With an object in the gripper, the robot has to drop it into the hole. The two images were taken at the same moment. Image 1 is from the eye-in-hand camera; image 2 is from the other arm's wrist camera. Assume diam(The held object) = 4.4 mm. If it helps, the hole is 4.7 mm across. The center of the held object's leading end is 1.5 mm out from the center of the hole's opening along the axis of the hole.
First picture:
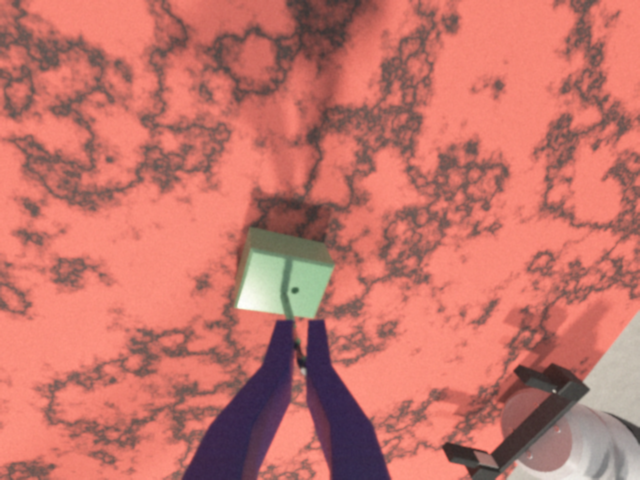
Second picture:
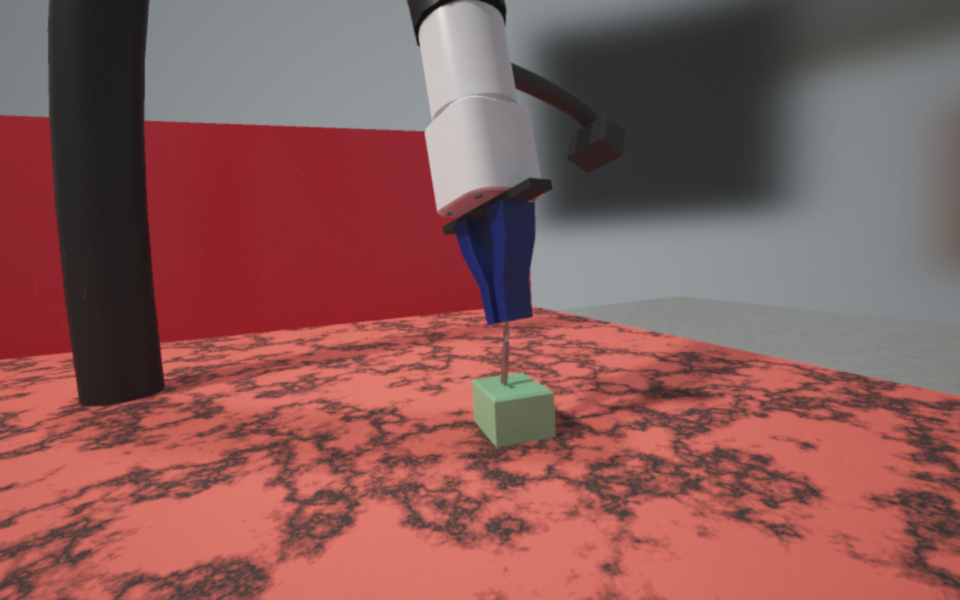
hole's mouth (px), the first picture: [295, 290]
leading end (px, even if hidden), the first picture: [283, 295]
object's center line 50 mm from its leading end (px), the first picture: [300, 357]
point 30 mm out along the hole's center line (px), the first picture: [304, 327]
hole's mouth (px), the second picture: [512, 387]
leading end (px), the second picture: [503, 383]
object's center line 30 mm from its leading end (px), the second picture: [506, 335]
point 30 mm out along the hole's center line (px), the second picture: [510, 339]
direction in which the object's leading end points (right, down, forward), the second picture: [-0.05, 1.00, 0.07]
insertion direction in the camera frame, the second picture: [0.05, 0.99, 0.11]
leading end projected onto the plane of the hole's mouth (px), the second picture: [504, 385]
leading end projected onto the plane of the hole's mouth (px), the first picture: [283, 294]
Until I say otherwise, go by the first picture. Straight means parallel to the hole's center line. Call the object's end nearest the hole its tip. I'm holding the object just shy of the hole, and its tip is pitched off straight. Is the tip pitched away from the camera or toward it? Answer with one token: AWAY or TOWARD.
AWAY
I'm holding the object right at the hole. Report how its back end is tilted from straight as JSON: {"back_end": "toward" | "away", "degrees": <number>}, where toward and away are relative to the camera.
{"back_end": "toward", "degrees": 6}
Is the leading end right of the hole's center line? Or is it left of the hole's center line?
left
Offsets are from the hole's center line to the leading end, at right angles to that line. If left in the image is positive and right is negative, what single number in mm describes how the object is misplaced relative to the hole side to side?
+6.5 mm
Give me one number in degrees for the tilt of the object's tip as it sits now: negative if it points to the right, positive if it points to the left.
+2°
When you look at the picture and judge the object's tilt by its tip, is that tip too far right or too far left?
The tip is too far left.
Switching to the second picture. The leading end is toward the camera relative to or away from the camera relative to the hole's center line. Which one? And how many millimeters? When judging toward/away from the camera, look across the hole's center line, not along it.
away, 4.0 mm
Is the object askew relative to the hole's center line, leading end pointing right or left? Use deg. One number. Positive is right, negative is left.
-6
